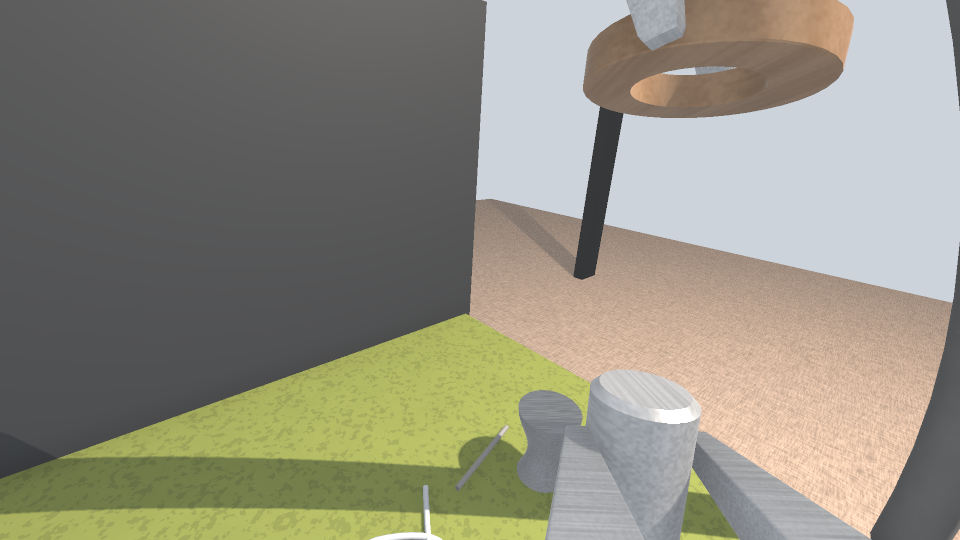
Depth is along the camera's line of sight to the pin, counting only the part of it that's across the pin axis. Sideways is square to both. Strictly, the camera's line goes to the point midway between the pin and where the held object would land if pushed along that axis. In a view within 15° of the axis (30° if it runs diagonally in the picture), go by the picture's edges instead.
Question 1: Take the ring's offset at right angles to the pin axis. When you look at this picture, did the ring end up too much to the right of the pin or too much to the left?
right
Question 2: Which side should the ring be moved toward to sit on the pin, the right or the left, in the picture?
left
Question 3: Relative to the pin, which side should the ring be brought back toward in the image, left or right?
Left
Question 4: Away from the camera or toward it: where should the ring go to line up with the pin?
Toward it
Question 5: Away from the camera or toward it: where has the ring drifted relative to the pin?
Away from it
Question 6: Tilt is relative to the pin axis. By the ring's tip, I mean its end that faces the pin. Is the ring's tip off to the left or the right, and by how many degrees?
The left, 1.7°
